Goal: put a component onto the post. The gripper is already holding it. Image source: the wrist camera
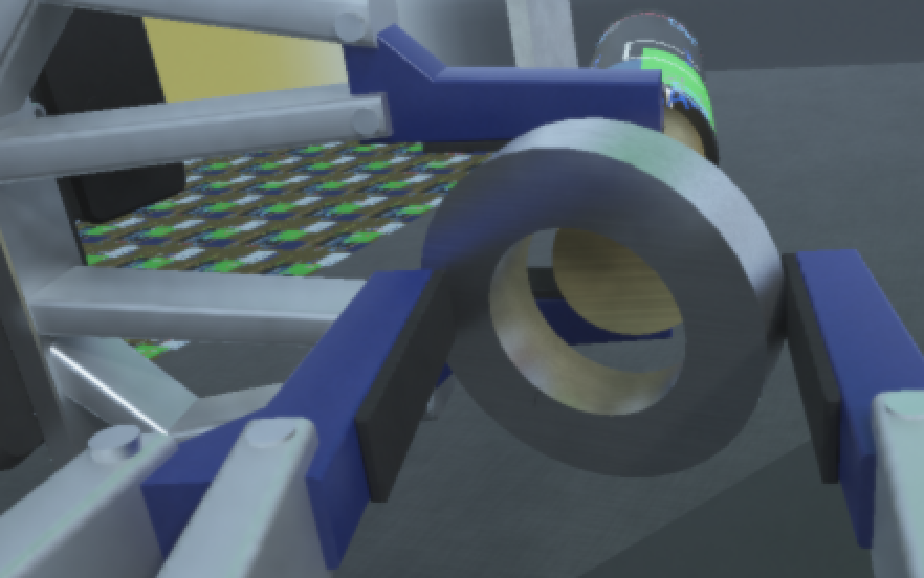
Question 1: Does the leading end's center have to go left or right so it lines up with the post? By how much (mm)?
right, 2.3 mm
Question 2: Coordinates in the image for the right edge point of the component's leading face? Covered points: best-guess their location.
[786, 333]
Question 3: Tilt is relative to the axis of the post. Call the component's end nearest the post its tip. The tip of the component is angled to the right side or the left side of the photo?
It is angled to the right side.
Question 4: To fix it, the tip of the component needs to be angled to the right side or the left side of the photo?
It needs to be angled to the left side.
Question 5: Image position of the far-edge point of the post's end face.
[628, 334]
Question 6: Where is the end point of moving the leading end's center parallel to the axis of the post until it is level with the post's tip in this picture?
[619, 258]
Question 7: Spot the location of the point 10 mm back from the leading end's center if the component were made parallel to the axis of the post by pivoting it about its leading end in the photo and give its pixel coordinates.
[613, 317]
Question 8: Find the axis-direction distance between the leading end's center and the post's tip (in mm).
11.1 mm
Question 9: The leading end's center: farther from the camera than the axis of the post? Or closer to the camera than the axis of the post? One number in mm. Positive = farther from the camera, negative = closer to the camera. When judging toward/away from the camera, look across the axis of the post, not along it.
-0.2
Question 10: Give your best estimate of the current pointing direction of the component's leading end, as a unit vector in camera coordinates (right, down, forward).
[0.35, -0.47, 0.81]
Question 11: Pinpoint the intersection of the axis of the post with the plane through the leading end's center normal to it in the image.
[632, 290]
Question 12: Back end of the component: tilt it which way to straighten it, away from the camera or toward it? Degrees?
Toward the camera, 7°
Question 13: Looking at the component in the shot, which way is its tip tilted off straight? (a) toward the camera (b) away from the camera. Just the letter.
a
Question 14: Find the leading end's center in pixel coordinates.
[617, 287]
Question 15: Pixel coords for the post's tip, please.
[634, 260]
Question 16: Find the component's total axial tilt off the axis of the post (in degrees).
21°
